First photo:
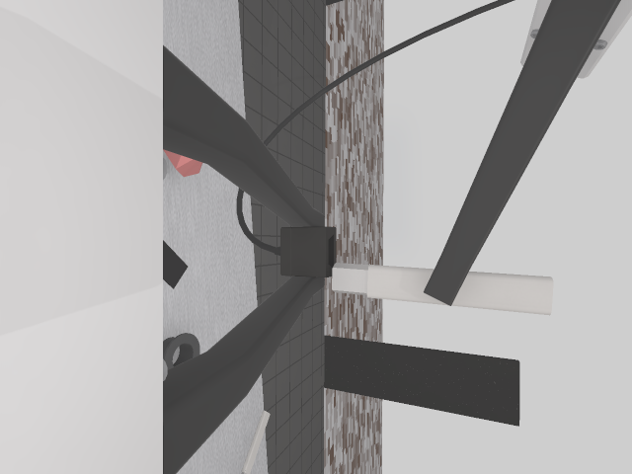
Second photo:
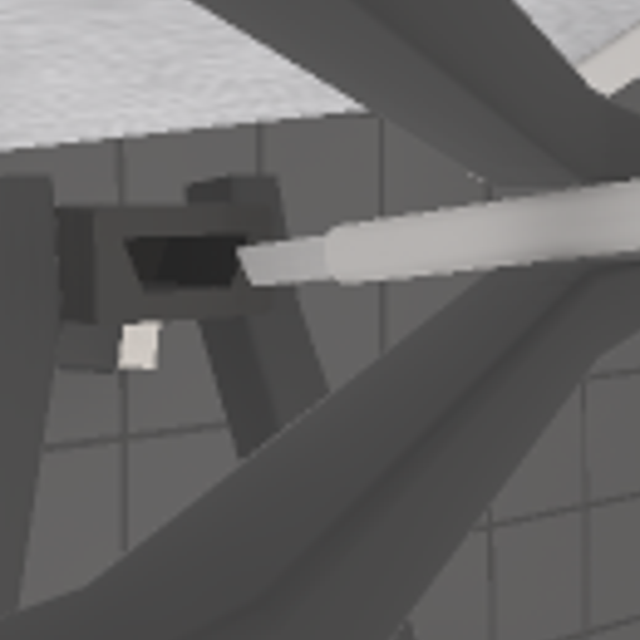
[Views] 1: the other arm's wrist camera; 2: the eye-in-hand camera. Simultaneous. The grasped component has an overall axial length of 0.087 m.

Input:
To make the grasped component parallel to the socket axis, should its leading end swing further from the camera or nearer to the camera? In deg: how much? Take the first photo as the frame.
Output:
Further, 7°
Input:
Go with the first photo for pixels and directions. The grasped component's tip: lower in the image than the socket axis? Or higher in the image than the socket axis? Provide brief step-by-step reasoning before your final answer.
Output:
Leading end at [333, 278], socket at [331, 251]
Gap along the axis ≈ 1.3 mm
Pushed straight in, it lands at [330, 277]
Its miss has a component of 26.2 px toward the bottom of the picture
Scale that way ≈ 2.14 px/mm
Offset = 26.2 / 2.14 = 12.2 mm
Answer: Lower
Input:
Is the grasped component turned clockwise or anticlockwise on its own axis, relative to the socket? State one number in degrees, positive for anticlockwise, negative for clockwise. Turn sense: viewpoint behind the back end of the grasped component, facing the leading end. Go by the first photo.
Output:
+1
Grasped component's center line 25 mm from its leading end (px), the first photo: [387, 282]
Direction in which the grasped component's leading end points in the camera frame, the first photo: [-0.95, -0.05, 0.30]
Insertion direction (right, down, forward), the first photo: [-0.91, 0.00, 0.41]
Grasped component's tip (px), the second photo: [283, 264]
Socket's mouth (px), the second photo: [187, 263]
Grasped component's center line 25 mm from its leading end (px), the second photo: [427, 244]
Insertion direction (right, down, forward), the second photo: [-0.73, -0.01, 0.68]
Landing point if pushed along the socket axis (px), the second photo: [277, 263]
